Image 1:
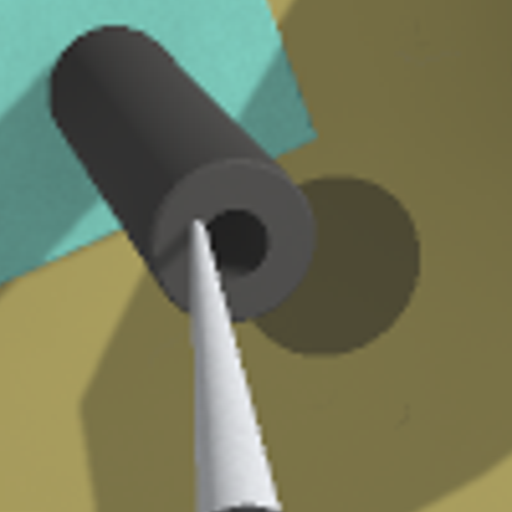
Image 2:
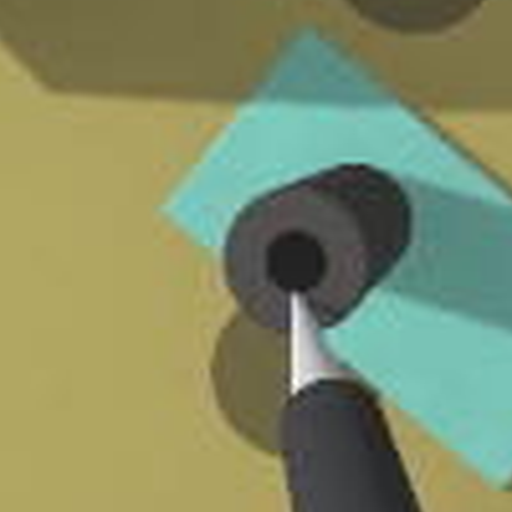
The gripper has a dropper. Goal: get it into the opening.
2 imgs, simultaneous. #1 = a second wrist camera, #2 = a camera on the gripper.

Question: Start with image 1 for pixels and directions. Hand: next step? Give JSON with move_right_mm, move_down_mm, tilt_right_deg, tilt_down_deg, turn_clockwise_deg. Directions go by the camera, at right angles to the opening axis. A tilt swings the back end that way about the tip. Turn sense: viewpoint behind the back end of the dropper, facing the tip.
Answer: {"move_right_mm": 3.3, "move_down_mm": 1.8, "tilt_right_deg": 9, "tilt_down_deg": -7, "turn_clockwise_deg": 0}

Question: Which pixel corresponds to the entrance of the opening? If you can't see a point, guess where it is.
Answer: (234, 244)

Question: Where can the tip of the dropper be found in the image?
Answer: (197, 227)

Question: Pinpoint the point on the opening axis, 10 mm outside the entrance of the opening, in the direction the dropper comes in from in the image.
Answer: (262, 280)

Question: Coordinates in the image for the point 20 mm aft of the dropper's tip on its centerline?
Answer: (212, 332)

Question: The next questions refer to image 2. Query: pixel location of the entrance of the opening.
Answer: (296, 261)

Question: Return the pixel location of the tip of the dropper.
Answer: (296, 299)

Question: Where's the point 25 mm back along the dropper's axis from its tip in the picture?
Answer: (311, 353)

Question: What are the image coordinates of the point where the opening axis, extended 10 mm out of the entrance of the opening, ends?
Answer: (282, 271)

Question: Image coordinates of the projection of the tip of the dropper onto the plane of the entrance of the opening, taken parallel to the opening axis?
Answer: (297, 299)

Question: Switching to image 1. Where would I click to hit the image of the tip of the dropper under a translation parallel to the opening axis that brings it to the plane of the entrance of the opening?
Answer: (196, 226)
